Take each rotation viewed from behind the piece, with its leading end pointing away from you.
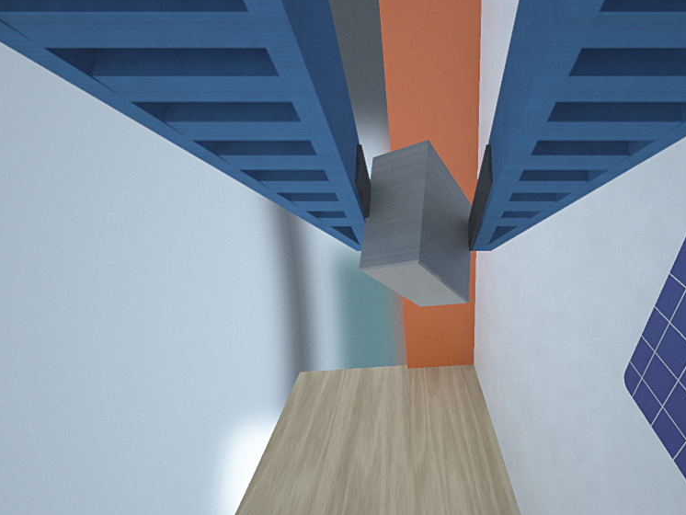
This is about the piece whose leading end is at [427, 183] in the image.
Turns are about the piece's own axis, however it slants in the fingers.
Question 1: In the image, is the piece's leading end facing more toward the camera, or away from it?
away

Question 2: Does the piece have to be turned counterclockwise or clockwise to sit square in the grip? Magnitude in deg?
clockwise, 27 degrees
